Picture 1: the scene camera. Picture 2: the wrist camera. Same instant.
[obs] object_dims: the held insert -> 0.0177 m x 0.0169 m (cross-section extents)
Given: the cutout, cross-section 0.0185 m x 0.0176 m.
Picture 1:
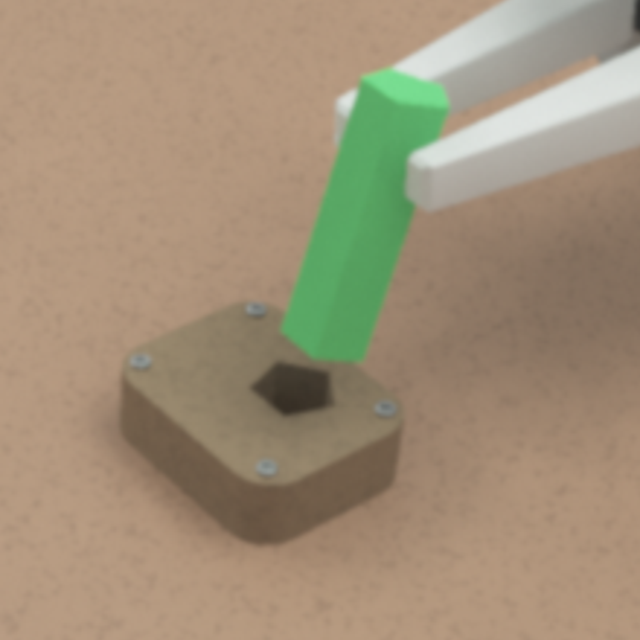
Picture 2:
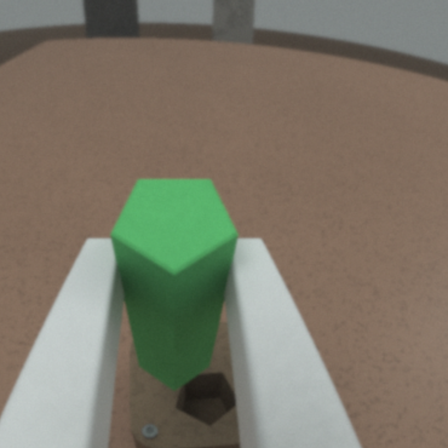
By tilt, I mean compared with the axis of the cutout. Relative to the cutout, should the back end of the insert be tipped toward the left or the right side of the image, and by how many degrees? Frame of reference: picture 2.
Toward the left side, 2 degrees
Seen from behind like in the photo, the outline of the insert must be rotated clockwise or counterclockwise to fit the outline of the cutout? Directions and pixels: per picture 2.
counterclockwise
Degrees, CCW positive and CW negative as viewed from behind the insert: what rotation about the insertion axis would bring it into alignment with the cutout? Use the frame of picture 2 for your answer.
4°
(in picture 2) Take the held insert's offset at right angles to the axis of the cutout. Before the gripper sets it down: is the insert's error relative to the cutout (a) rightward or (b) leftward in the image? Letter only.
b
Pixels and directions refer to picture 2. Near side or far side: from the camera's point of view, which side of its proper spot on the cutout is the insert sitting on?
Far side
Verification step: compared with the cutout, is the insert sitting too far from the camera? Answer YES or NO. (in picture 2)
YES
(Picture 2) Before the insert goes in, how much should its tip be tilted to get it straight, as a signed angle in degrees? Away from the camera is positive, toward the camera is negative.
-16°
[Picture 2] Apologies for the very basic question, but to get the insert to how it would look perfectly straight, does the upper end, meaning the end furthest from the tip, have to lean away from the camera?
Yes
